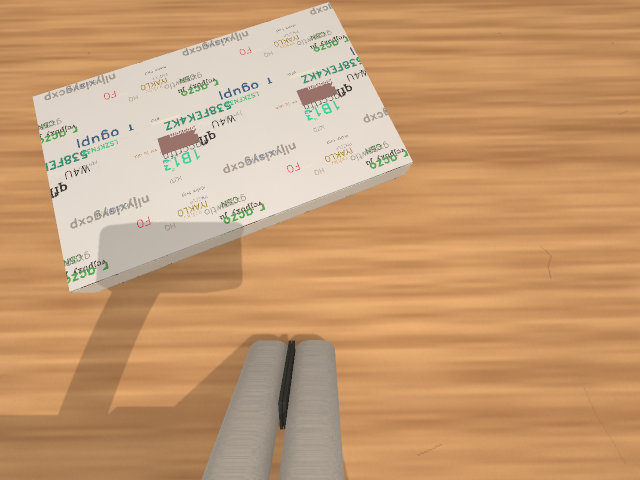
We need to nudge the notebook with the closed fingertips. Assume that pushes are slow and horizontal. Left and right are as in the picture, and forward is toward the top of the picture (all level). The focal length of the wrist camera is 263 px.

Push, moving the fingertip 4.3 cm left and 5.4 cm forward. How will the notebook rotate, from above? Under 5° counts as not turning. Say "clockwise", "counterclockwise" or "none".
clockwise

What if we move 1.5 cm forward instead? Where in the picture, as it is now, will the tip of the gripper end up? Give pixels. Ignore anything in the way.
[293, 306]

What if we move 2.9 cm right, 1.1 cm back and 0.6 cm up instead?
[384, 394]

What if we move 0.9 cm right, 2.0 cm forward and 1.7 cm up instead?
[317, 290]
